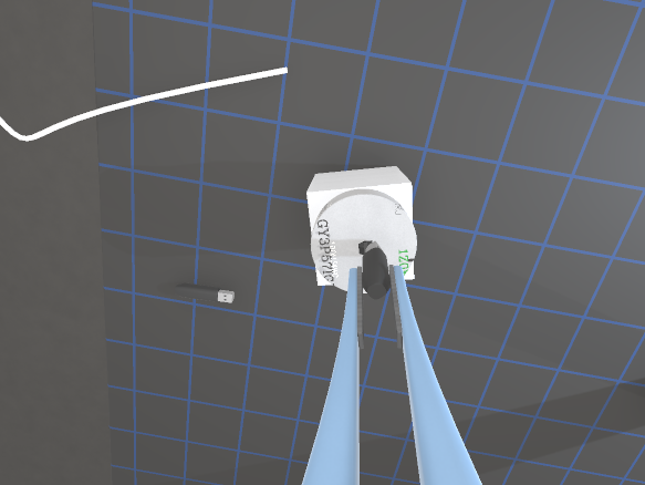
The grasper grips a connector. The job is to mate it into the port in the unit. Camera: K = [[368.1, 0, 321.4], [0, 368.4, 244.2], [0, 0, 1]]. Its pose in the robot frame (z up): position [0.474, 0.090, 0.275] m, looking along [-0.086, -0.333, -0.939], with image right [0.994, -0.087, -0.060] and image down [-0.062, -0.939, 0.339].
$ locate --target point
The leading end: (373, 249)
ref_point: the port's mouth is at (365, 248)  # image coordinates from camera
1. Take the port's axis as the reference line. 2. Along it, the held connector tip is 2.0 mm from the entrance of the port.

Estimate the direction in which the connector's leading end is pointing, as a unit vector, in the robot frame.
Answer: [0.05, 0.01, -1.00]
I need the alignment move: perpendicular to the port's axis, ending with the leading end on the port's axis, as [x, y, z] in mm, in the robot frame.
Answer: [-4.3, 0.4, 0.0]
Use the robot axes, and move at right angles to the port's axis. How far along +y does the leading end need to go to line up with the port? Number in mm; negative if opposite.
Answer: 0
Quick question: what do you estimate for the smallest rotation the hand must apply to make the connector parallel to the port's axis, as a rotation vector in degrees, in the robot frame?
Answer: [-1, 3, 0]
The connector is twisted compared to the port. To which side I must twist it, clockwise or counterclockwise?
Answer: Clockwise
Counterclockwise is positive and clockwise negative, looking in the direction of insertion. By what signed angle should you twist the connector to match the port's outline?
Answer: -31°
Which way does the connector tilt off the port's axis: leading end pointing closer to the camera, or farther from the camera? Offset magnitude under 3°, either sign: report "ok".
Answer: ok
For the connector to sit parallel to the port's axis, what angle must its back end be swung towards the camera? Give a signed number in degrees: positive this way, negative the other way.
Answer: 0
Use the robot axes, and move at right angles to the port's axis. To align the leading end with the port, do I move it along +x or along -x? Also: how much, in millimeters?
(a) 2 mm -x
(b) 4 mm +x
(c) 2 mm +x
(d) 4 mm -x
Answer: d
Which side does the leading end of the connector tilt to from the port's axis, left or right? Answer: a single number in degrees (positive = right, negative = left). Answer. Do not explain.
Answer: 3
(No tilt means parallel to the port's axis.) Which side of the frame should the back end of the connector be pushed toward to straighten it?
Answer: Right
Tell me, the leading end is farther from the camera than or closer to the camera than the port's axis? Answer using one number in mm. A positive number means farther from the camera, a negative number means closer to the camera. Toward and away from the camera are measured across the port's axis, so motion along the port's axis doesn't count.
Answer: 1
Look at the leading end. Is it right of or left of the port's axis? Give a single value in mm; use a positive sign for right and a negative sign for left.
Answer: 4
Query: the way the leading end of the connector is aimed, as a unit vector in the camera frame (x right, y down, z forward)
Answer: [0.11, -0.35, 0.93]
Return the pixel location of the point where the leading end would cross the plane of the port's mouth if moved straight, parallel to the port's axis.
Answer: (373, 248)
